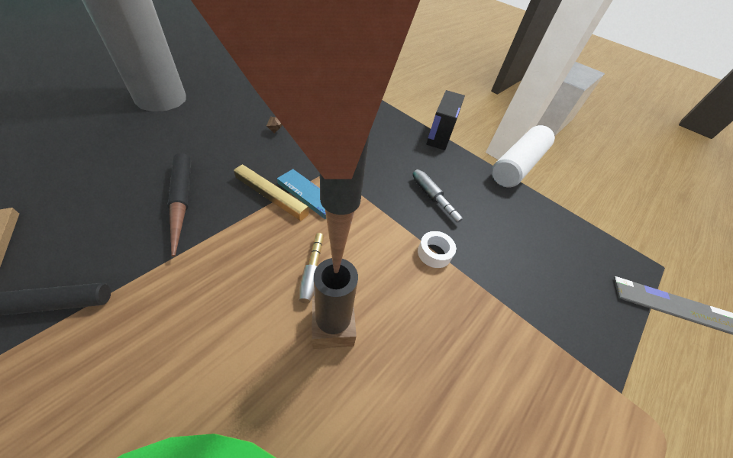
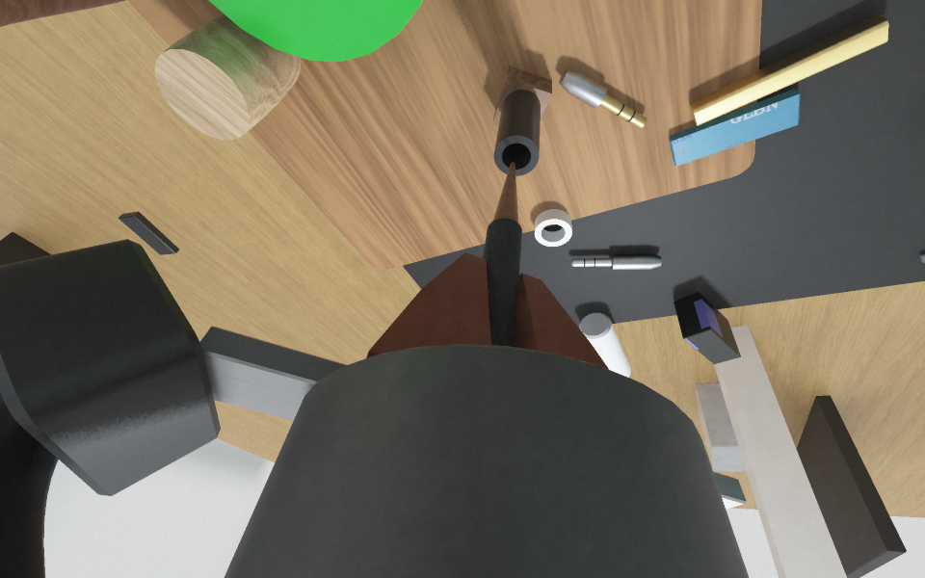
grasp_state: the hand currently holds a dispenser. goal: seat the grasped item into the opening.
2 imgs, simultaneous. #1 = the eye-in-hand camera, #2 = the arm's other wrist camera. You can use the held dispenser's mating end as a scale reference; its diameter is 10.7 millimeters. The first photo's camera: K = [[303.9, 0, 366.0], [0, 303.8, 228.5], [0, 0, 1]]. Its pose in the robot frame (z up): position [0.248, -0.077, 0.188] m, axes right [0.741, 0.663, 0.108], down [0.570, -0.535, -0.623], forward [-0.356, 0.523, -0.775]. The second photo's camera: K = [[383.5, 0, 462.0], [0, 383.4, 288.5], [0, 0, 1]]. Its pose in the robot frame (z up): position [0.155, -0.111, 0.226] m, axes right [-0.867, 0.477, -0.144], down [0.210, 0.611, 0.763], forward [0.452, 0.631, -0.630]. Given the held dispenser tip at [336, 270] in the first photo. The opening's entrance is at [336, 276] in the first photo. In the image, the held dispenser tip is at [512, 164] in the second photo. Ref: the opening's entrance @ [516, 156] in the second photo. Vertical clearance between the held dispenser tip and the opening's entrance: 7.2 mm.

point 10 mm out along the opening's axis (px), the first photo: [336, 264]
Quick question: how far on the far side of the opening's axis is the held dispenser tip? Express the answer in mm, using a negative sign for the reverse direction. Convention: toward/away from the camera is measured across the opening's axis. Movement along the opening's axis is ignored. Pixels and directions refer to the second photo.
-0.5
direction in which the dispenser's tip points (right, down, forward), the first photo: [-0.11, 0.62, 0.78]
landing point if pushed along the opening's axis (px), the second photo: [513, 155]
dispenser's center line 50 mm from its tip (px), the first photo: [341, 189]
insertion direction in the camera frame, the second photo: [0.14, -0.76, 0.63]
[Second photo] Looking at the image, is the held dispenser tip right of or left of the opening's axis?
left
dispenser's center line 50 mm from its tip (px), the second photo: [503, 239]
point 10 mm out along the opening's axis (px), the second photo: [515, 168]
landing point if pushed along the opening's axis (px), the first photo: [335, 278]
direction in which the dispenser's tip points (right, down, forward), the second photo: [0.15, -0.76, 0.63]
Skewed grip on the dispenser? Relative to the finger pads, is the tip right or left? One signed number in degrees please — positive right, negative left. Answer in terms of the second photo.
0
